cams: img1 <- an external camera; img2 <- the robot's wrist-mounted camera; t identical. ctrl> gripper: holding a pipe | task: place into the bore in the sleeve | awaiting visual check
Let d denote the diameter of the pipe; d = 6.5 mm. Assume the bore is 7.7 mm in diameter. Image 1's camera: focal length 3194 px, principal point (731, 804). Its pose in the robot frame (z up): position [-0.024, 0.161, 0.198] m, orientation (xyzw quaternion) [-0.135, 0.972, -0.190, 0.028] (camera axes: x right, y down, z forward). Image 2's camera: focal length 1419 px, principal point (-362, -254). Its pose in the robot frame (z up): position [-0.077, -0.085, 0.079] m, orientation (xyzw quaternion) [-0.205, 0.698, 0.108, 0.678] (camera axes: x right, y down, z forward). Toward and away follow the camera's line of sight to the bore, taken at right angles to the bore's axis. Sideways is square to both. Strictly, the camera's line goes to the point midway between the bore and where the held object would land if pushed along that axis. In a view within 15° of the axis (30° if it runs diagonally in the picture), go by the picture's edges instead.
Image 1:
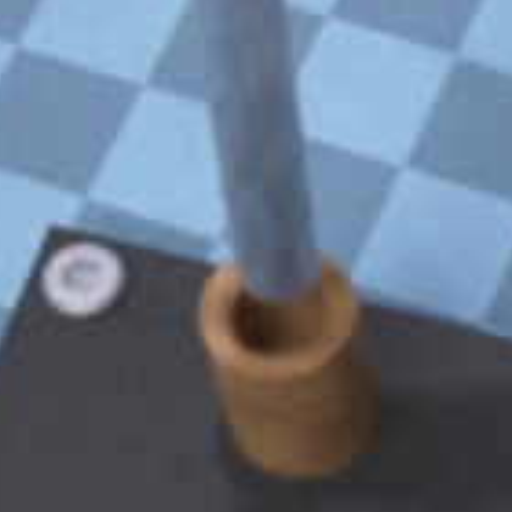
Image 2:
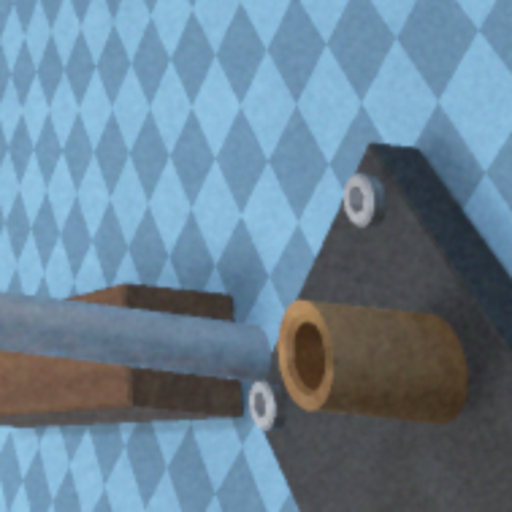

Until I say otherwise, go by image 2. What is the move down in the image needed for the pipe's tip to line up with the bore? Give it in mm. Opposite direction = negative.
-0.5
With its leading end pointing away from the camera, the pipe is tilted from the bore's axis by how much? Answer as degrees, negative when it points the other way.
+4
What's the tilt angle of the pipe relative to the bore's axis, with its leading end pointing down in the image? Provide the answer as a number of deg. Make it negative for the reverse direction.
+1
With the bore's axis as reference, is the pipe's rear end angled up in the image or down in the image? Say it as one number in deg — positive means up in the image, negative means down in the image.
+1
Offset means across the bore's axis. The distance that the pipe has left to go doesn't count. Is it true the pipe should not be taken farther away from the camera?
No
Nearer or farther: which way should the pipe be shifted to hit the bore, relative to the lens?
Farther
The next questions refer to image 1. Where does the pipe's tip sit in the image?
(276, 266)
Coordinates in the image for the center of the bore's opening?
(277, 309)
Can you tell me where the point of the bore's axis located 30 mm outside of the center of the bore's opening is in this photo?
(220, 87)
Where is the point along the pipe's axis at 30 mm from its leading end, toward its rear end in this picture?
(240, 14)
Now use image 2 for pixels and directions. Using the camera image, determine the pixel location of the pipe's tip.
(255, 353)
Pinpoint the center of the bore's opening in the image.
(304, 354)
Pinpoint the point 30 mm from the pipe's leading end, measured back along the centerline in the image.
(20, 323)
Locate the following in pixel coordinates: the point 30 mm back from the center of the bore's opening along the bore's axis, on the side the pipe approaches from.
(65, 329)
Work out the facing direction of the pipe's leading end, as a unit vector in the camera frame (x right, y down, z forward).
[0.98, 0.17, 0.11]
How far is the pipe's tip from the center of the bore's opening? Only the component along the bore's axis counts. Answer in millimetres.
6.5 mm
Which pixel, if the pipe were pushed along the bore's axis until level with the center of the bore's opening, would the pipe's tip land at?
(307, 358)
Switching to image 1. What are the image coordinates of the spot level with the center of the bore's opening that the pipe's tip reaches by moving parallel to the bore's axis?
(287, 310)
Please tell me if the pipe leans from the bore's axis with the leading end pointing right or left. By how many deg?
Left, 4°
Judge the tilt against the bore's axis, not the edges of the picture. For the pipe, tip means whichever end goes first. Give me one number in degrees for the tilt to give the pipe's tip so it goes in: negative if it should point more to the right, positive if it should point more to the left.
-4°
